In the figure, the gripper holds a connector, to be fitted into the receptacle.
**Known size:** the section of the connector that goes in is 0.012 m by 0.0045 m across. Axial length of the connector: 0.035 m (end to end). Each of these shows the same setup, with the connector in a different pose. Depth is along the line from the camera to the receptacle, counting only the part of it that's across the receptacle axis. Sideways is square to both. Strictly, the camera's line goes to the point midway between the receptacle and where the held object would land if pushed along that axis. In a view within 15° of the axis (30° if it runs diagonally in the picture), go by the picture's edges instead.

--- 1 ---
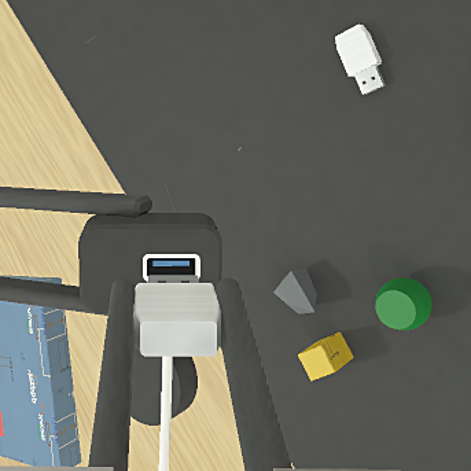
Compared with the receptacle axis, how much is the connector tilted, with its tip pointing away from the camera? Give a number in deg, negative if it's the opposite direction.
0.0
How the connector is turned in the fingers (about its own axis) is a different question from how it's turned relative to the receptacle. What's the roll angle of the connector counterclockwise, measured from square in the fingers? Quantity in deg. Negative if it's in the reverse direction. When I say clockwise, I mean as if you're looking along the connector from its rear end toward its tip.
0.0
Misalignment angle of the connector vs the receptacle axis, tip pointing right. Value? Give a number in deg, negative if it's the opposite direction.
0.0
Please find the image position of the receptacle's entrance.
(171, 267)
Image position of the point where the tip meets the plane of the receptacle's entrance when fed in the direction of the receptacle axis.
(171, 267)
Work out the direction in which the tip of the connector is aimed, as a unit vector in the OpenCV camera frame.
[0.04, -0.14, 0.99]

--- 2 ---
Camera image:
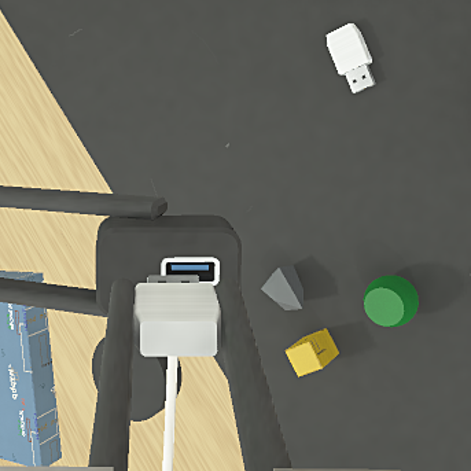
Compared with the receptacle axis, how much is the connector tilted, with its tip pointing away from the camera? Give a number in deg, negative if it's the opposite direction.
1.5
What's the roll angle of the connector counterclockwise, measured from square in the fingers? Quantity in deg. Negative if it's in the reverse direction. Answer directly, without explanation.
0.0
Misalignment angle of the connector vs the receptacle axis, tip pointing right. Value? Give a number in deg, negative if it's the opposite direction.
2.4
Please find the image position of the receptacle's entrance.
(190, 271)
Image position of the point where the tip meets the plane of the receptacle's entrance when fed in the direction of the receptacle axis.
(169, 270)
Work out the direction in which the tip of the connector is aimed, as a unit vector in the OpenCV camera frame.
[0.04, -0.14, 0.99]

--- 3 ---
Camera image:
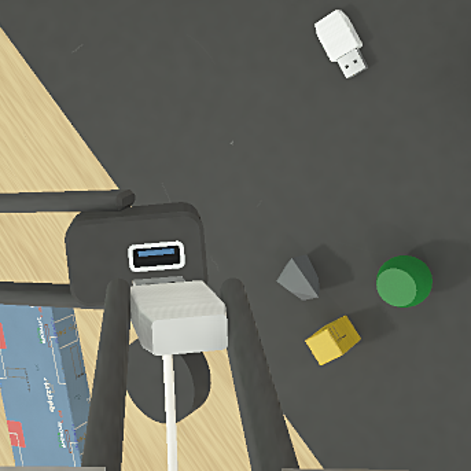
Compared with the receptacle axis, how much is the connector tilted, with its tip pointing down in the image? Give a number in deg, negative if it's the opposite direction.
1.6
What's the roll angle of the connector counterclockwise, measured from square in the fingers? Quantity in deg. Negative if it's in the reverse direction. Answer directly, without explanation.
2.0
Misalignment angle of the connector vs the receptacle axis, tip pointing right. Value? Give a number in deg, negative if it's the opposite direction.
-9.7
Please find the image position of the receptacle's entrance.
(156, 256)
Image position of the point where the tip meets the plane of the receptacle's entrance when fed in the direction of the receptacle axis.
(157, 264)
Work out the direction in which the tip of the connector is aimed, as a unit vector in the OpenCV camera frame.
[-0.12, -0.10, 0.99]

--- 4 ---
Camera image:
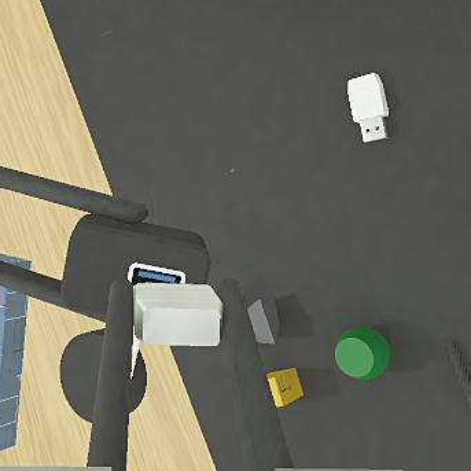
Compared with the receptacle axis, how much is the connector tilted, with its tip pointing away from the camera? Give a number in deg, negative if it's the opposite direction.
6.7
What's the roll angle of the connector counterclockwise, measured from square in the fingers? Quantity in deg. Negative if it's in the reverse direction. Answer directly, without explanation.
-2.2
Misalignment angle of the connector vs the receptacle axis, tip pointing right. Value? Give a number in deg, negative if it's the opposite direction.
-2.7
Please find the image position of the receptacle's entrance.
(156, 280)
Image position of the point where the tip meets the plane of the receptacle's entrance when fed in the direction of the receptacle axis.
(167, 274)
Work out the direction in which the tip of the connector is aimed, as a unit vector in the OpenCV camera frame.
[0.00, -0.02, 1.00]

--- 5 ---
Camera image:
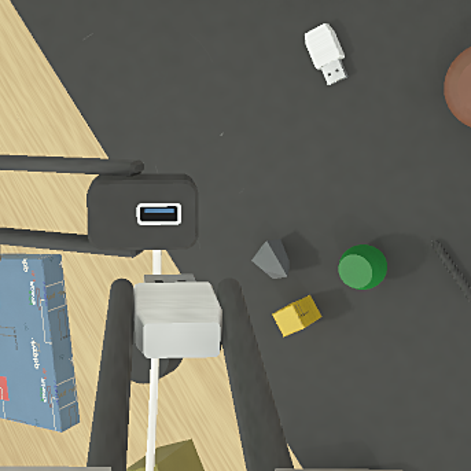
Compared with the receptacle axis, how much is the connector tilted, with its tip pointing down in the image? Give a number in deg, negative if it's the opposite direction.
-0.7
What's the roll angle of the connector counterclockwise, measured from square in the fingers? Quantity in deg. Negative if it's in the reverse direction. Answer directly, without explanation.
0.0
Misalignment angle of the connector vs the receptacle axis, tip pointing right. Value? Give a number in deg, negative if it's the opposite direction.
-2.1
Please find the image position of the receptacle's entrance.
(159, 214)
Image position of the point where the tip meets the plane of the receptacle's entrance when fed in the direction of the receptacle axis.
(161, 223)
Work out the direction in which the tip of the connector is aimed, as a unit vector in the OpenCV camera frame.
[0.00, -0.15, 0.99]

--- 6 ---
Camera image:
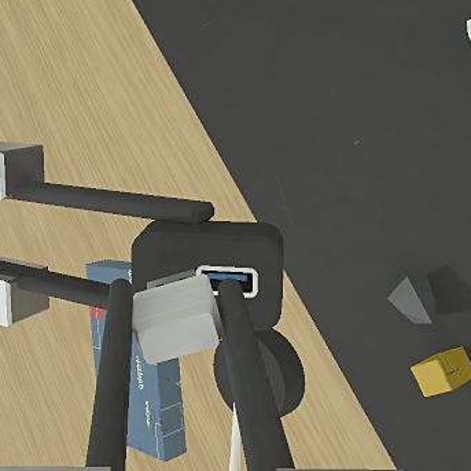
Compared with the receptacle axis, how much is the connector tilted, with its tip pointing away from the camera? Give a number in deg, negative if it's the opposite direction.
5.9
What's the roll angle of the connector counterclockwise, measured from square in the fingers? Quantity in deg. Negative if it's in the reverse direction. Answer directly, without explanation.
16.3
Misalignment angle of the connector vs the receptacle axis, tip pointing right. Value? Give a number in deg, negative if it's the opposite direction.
-10.2
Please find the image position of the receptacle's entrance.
(226, 281)
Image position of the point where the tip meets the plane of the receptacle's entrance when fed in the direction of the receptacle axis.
(178, 275)
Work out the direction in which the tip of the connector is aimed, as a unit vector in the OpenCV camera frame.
[0.04, -0.14, 0.99]

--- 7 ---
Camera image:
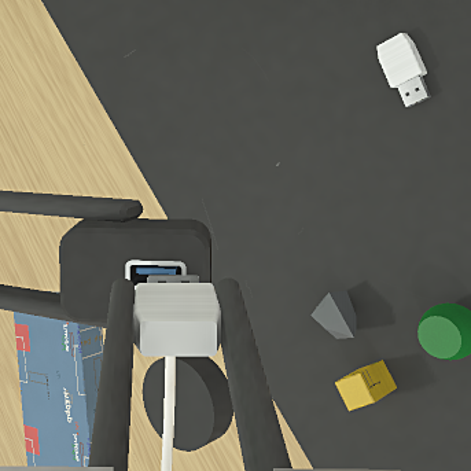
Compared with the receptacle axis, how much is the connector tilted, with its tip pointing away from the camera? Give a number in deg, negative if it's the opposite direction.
-0.2
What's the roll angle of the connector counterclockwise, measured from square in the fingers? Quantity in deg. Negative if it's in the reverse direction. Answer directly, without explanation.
0.0
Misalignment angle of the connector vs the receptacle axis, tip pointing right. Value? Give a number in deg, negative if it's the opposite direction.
-5.9
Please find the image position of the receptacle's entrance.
(155, 275)
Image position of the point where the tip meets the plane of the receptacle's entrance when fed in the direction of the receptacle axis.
(173, 280)
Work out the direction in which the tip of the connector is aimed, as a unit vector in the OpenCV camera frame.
[0.04, -0.14, 0.99]

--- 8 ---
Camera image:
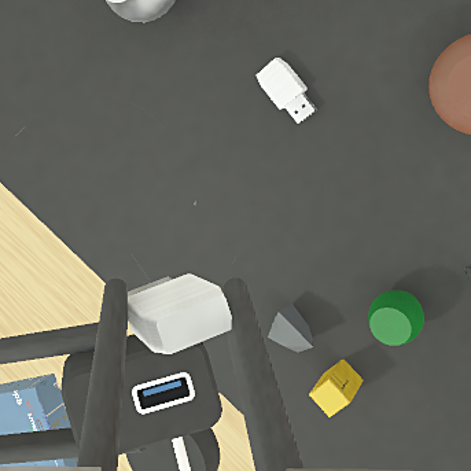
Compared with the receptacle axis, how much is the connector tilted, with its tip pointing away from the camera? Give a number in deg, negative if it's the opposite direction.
1.1
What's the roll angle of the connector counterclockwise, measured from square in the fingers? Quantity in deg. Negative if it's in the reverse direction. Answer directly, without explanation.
18.0
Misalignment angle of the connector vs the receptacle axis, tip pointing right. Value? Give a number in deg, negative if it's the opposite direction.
-10.9
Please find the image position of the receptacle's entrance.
(163, 393)
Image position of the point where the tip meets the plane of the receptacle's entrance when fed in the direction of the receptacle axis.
(147, 290)
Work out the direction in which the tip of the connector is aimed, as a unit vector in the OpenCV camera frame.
[-0.22, 0.00, 0.98]
